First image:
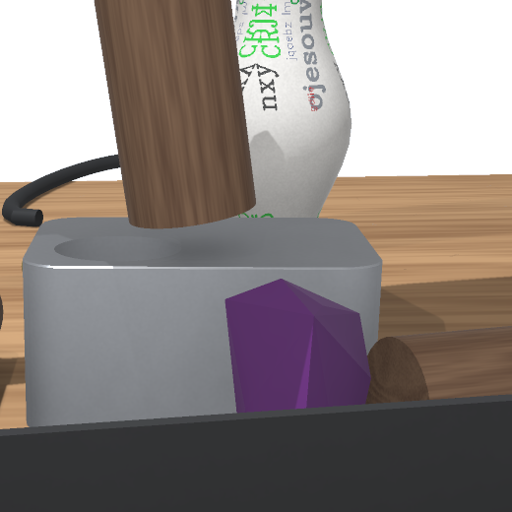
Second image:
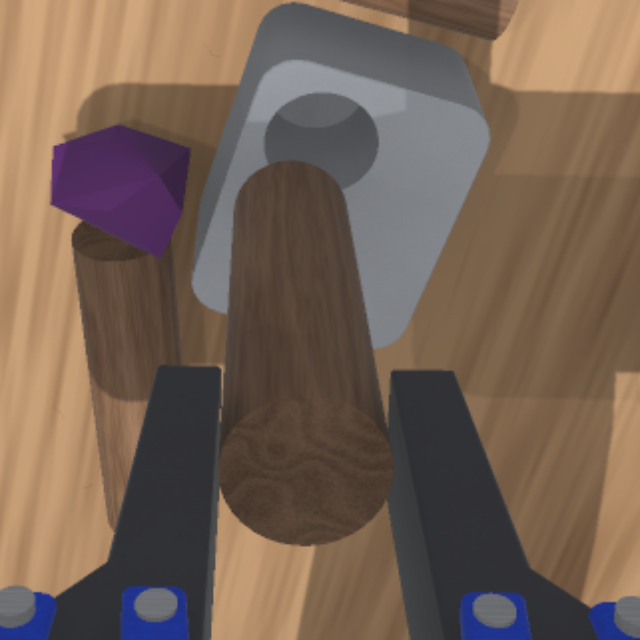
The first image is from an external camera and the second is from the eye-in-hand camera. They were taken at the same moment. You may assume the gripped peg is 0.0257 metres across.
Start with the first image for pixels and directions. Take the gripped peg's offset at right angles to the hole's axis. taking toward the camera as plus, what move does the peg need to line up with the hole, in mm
-2.8 mm
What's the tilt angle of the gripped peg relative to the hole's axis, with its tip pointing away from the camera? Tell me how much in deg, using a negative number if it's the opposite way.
2
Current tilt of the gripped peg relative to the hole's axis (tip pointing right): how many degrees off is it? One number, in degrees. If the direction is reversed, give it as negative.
9
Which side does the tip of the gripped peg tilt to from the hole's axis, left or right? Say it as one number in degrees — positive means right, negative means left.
9
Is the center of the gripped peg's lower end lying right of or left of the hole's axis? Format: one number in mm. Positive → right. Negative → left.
15.0
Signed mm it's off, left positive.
-15.0 mm
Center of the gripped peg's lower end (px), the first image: [192, 211]
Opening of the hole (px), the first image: [117, 248]
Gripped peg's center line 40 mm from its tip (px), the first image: [163, 7]
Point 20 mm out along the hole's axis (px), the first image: [117, 150]
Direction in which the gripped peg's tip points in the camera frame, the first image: [0.17, 0.93, 0.32]
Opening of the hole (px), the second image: [321, 144]
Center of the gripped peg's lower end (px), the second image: [290, 213]
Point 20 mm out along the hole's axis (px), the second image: [325, 189]
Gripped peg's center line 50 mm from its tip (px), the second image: [296, 318]
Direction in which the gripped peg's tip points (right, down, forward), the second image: [0.00, -0.30, 0.96]
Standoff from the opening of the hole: 8.1 mm
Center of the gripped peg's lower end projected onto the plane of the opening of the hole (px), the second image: [289, 195]
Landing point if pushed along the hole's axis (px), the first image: [191, 251]
